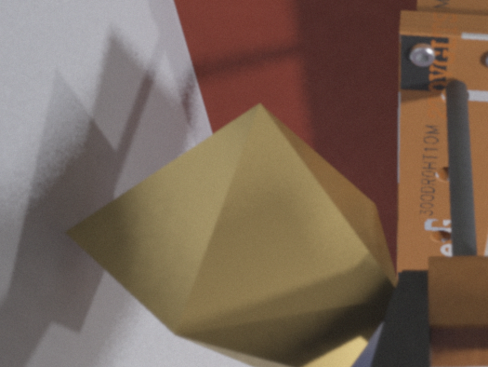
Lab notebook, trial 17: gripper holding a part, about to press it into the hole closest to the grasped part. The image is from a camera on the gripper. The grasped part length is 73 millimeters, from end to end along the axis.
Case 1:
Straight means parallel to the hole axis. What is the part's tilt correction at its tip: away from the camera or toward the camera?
The tip needs 6° toward the camera.

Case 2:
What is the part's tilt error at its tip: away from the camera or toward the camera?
The tip is off by 6° away from the camera.

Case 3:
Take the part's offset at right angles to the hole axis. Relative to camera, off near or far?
Near

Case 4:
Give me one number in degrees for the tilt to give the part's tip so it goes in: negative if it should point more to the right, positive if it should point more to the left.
-3°

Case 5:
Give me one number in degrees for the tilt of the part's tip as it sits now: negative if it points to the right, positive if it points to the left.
+3°

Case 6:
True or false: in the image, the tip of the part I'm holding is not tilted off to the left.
False
